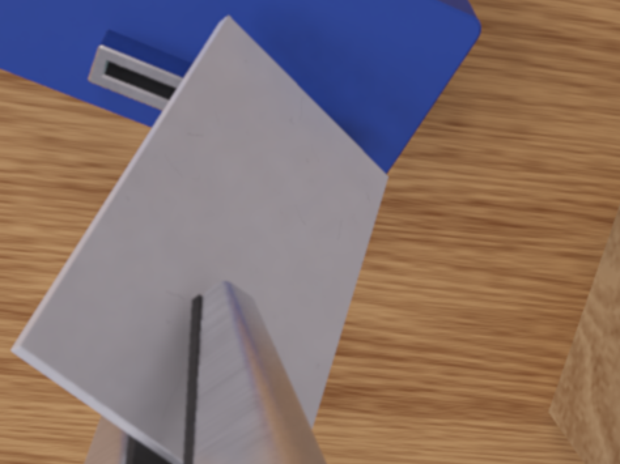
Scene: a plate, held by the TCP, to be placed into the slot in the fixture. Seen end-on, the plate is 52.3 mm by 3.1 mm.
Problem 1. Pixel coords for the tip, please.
[308, 102]
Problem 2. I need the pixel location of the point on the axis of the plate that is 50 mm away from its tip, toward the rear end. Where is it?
[231, 274]
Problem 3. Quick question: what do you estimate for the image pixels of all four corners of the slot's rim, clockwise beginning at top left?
[107, 62], [320, 147], [313, 159], [103, 75]
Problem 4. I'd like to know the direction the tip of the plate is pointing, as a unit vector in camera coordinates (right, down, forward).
[0.35, -0.71, 0.62]
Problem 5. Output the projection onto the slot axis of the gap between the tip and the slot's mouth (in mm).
4 mm
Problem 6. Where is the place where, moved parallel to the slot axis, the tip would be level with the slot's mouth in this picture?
[307, 94]
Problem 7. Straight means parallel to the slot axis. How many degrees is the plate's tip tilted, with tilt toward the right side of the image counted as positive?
15.1°
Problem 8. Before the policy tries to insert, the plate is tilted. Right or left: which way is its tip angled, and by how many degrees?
Right, 15.1 degrees
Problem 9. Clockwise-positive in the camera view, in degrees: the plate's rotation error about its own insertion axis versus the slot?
21.5°
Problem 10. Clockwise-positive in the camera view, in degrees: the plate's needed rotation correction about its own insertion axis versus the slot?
-21.5°
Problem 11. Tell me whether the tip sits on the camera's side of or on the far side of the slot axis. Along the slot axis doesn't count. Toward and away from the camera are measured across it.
camera's side
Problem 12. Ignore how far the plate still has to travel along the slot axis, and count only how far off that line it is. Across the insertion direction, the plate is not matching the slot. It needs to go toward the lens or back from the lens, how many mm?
Back from the lens, 6 mm.
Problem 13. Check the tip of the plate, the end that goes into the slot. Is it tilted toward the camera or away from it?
Toward the camera
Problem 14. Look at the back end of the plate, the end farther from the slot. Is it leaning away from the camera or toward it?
Away
